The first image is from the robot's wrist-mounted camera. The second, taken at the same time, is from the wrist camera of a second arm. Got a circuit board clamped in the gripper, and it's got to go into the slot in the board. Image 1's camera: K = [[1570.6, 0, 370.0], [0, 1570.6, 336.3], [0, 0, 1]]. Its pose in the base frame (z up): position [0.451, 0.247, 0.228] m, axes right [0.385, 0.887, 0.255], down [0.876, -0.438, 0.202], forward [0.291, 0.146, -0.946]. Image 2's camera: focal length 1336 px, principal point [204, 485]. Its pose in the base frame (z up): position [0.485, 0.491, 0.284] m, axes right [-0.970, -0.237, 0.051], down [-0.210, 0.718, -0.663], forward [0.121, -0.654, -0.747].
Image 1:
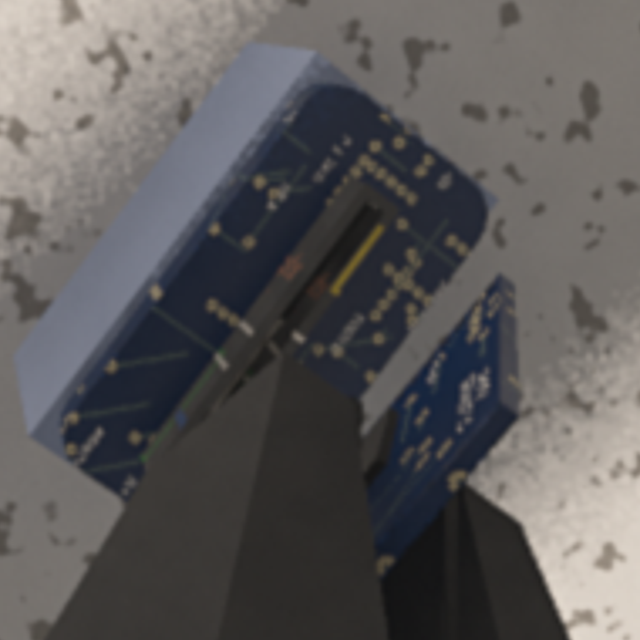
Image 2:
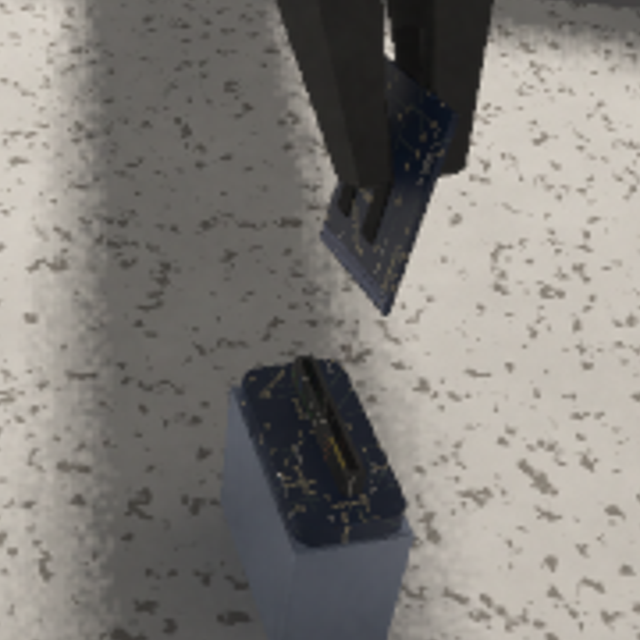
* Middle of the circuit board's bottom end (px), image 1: [370, 440]
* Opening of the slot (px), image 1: [274, 342]
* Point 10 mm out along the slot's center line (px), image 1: [292, 361]
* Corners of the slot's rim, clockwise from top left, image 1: [367, 198], [385, 212], [181, 484], [162, 471]
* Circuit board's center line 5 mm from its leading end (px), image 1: [366, 457]
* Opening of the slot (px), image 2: [328, 412]
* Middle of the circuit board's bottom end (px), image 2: [352, 275]
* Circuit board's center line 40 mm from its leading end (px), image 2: [412, 95]
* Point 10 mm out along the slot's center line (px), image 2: [333, 382]
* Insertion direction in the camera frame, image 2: [-0.05, 0.66, 0.75]
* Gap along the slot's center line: 42.2 mm
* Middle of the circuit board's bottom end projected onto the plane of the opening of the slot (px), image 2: [328, 413]
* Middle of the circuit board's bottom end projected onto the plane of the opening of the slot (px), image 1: [275, 341]

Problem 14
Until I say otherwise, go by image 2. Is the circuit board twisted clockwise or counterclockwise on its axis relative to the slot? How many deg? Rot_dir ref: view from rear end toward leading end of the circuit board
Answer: 0.0°

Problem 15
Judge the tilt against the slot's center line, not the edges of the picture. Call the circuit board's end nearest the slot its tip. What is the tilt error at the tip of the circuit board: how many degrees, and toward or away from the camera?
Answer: 17.6° toward the camera

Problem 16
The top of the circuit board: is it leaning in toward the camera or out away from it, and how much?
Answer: Out away from the camera, 17.6 degrees

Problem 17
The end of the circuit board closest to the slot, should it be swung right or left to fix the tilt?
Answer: It should be swung right.

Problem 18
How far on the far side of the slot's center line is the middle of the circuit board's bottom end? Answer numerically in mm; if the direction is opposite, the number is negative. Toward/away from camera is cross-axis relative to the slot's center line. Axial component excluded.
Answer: -0.1

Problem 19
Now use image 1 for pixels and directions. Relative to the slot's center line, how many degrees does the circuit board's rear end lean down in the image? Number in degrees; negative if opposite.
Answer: 0.4

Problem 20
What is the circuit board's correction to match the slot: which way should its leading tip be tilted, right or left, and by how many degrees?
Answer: Left, 19.4 degrees

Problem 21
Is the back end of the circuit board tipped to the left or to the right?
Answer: left
